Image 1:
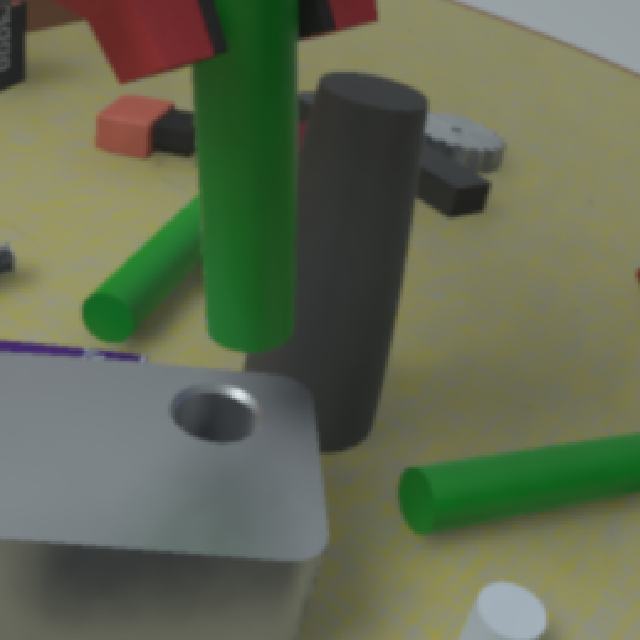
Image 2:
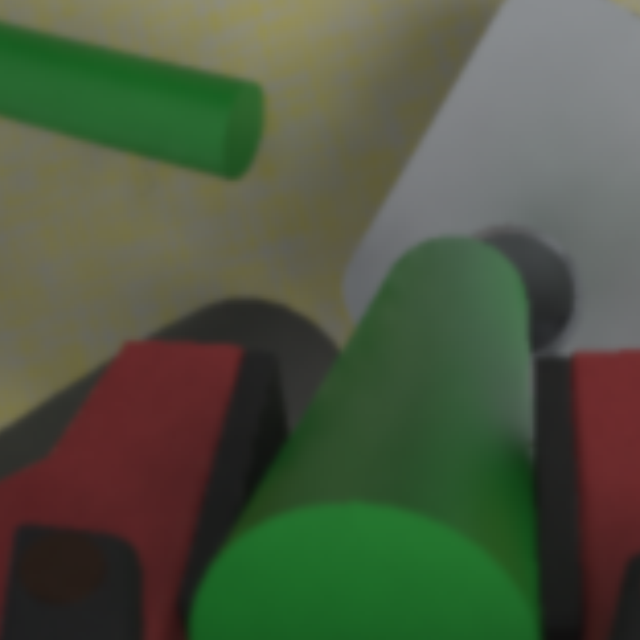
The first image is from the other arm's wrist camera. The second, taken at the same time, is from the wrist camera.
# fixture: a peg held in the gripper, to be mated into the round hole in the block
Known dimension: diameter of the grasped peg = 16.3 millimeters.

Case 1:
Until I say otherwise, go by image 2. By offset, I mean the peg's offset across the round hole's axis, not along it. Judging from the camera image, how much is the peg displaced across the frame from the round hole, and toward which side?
2.4 mm toward the left
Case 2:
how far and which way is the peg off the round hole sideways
2.4 mm left
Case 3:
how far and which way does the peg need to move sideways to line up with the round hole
2.4 mm right
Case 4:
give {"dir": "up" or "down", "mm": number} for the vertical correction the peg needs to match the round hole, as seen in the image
{"dir": "down", "mm": 3.1}
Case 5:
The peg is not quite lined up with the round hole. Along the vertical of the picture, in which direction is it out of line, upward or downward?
Upward
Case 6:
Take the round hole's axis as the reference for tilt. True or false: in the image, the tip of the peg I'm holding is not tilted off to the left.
False
